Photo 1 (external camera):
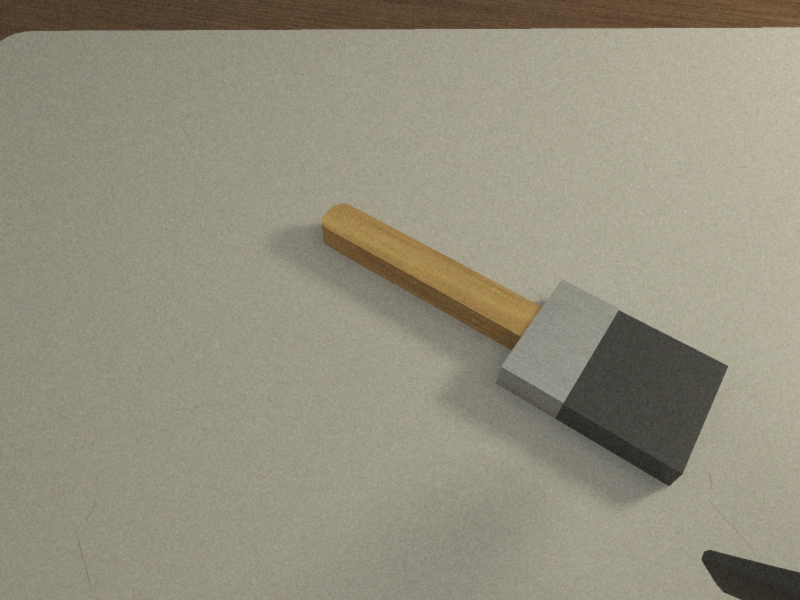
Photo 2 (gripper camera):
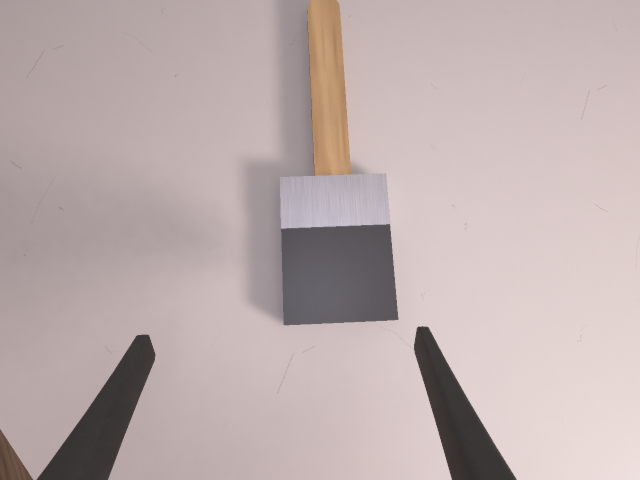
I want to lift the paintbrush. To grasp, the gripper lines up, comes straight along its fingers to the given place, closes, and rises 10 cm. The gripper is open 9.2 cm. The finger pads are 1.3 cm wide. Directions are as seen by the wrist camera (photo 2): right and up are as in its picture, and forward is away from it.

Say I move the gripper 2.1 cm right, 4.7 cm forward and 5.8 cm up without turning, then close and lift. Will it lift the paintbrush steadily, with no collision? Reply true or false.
false

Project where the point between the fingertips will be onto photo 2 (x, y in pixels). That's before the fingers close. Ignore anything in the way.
[337, 192]

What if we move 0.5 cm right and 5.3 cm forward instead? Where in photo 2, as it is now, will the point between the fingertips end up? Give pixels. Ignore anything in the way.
[305, 313]

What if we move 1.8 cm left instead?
[233, 341]
